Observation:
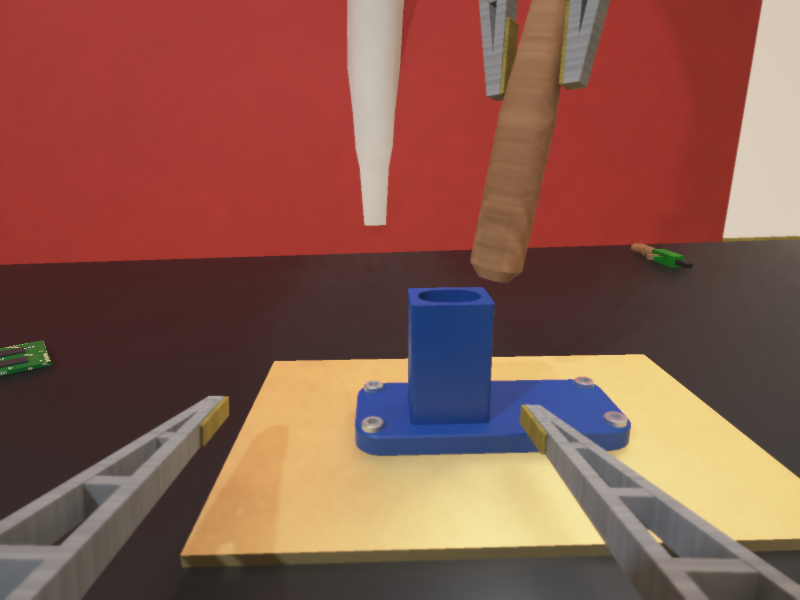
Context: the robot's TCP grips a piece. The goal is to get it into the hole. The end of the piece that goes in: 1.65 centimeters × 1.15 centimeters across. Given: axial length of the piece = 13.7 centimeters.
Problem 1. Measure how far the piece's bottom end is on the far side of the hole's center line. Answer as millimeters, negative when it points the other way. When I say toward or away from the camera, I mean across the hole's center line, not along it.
11.9
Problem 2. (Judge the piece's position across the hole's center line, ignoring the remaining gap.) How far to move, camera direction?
11.9 mm toward the camera.
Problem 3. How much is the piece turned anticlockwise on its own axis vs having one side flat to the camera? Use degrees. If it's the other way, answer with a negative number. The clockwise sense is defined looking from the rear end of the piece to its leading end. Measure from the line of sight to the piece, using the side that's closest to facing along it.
-21
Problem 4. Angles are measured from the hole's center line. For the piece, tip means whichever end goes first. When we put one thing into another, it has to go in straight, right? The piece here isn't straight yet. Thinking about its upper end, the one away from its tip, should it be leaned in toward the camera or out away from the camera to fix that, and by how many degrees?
In toward the camera, 2 degrees.
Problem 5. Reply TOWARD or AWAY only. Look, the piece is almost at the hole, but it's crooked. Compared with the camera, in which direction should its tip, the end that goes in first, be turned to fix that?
AWAY
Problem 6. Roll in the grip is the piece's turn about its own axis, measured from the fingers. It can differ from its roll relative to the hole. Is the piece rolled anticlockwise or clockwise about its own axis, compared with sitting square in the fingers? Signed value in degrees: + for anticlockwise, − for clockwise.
8
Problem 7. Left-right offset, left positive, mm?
-13.0 mm
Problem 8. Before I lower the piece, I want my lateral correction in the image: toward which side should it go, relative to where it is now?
The left.
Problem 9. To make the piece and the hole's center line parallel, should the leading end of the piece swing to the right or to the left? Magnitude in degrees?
right, 9 degrees
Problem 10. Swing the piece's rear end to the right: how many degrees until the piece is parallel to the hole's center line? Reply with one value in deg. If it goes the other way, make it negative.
-9
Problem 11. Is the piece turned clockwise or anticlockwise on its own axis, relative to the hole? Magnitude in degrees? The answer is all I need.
clockwise, 35 degrees
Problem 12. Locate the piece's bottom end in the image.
(493, 278)
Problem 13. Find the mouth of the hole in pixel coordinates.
(449, 295)
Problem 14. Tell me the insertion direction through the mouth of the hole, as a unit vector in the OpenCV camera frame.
[0.01, 0.96, 0.28]
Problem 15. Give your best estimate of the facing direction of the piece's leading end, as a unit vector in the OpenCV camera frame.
[-0.15, 0.95, 0.27]
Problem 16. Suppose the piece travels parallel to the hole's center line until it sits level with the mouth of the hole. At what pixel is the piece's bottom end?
(492, 286)
